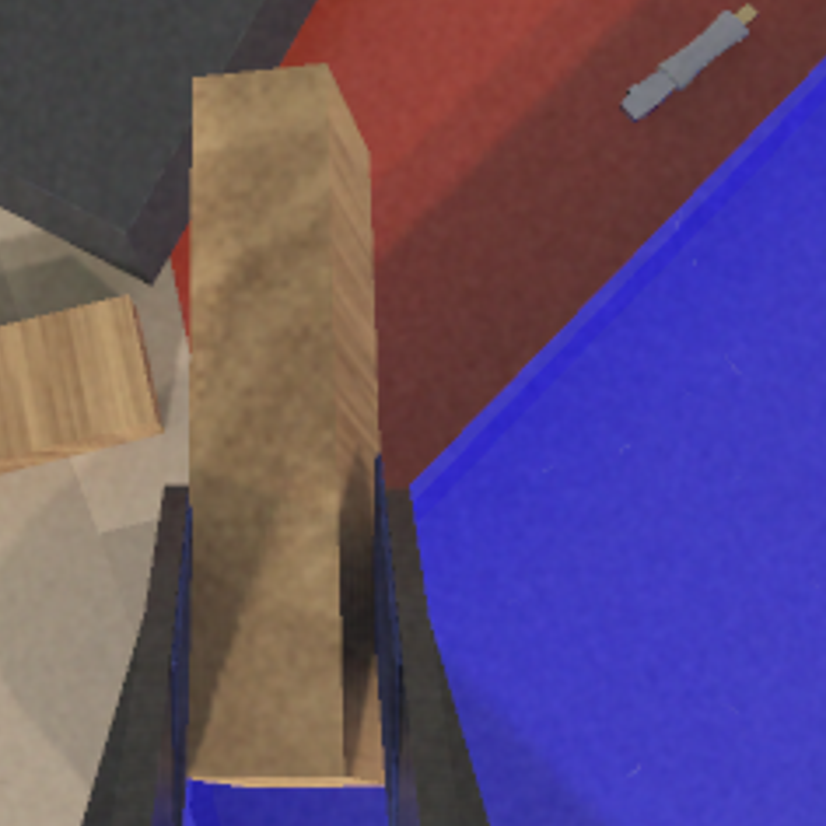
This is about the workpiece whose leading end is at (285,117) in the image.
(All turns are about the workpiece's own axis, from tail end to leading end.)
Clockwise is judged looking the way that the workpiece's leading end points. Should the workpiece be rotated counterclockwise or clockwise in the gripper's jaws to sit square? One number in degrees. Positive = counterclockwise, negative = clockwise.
-13

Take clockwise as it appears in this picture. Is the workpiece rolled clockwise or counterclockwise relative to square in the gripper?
Counterclockwise
